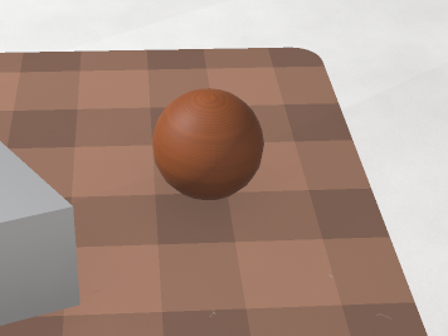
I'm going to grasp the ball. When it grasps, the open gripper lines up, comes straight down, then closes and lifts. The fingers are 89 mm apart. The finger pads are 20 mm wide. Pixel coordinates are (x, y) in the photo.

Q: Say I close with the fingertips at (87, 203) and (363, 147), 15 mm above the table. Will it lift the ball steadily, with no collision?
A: Yes.
